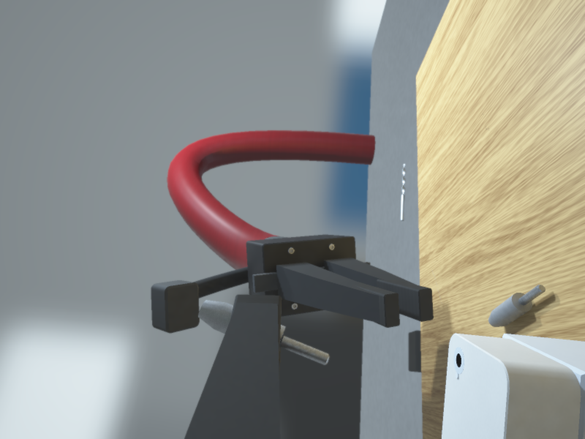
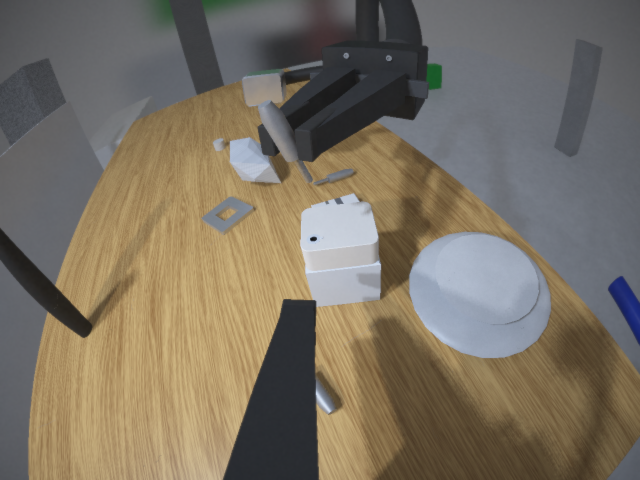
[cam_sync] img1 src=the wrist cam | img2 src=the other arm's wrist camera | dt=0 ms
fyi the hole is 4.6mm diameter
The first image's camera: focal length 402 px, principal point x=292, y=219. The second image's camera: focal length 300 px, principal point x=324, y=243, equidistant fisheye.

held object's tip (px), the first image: x=328, y=360
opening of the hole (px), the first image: x=458, y=360
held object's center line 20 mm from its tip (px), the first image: x=275, y=338
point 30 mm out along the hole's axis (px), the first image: x=371, y=351
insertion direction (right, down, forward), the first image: [1.00, 0.10, -0.02]
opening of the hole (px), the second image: x=313, y=239
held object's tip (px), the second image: x=310, y=181
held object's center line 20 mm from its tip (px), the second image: x=292, y=152
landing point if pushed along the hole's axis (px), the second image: x=321, y=240
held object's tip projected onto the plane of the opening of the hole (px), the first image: x=454, y=372

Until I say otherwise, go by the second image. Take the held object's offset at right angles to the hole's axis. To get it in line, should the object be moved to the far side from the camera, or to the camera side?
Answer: To the far side from the camera, 3.2 mm.

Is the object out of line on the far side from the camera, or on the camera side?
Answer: On the camera side, 3.2 mm.

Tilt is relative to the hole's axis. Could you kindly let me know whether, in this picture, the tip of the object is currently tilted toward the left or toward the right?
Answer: The tip is tilted toward the right.

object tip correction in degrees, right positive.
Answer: -16

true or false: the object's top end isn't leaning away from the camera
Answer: true

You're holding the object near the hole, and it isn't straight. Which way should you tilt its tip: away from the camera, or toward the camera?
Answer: toward

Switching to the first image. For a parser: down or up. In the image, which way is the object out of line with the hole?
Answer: down

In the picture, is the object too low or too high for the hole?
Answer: It's too low in the picture.

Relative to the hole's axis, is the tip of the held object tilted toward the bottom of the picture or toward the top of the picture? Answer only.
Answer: down

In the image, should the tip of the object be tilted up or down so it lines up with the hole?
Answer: up
